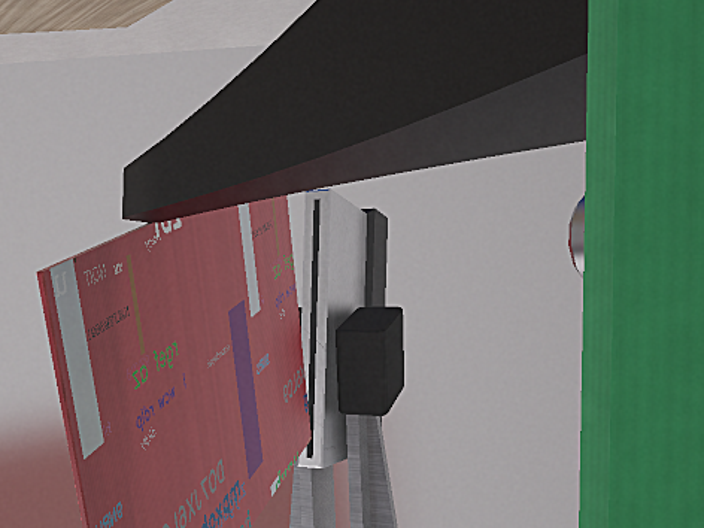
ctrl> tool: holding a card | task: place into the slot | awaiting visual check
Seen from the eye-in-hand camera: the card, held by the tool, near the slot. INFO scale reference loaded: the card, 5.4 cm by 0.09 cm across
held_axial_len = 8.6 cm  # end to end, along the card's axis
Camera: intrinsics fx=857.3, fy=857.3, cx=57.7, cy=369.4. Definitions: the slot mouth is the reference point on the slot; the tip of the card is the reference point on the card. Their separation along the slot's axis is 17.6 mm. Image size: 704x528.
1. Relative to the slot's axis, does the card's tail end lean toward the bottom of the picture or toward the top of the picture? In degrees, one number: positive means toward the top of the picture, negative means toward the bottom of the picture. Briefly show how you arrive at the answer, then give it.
Tip at (296, 307)
50 mm back along its center line: (200, 397)
If it were straight, that would be at (195, 287)
The difference has a component of 108.1 px toward the bottom of the picture
At about 6.98 px/mm, that's 108.1 / 6.98 = 15.5 mm
Its tail end leans asin(15.5 / 50) = 18° that way, so its tip points toward the top of the picture
Answer: -18
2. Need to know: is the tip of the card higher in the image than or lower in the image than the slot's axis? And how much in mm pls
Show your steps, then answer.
Tip at (296, 307), slot at (313, 329)
Gap along the axis ≈ 17.6 mm
Pushed straight in, it lands at (320, 312)
Its miss has a component of 17.4 px toward the top of the picture
Scale that way ≈ 4.8 px/mm
Offset = 17.4 / 4.8 = 3.6 mm
Answer: 3.6 mm higher
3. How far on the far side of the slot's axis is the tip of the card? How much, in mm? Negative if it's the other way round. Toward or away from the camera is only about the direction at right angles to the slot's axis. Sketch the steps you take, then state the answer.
Tip at (296, 307), slot at (313, 329)
Gap along the axis ≈ 17.6 mm
Pushed straight in, it lands at (320, 312)
Its miss has a component of 3.8 px nearer to the camera
Scale that way ≈ 4.79 px/mm
Offset = 3.8 / 4.79 = 0.8 mm
Answer: -0.8
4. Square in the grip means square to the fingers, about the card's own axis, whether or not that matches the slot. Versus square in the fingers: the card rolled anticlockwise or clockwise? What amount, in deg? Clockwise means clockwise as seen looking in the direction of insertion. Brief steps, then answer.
Across its tip, its midline runs from (282, 172) to (308, 431)
Square in the fingers, that would run from (285, 172) to (306, 431)
So it's rolled about 1° anticlockwise
Answer: 1° anticlockwise
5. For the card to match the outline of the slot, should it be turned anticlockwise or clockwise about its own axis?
clockwise
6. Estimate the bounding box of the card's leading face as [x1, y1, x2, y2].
[280, 172, 311, 431]
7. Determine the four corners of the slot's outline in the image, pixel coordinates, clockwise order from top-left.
(313, 203), (320, 203), (312, 453), (306, 453)
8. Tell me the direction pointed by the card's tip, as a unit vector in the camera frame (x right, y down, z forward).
[0.50, -0.32, 0.80]
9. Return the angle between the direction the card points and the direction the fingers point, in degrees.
63
